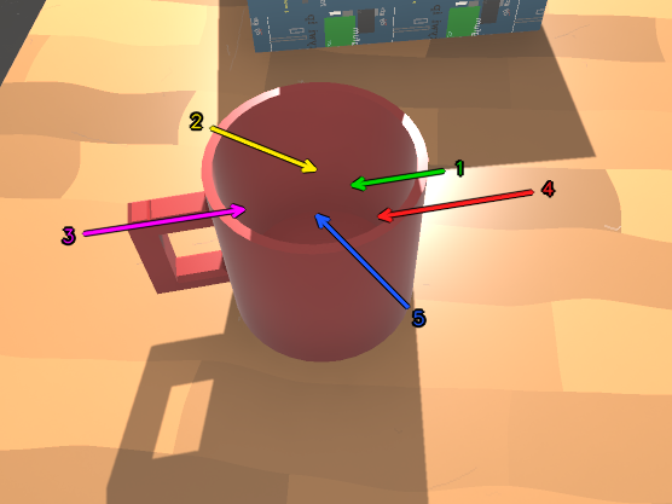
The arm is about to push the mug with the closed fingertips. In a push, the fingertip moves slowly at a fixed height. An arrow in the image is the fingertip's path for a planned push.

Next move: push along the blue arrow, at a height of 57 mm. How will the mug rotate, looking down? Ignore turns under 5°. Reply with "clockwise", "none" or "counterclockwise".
none
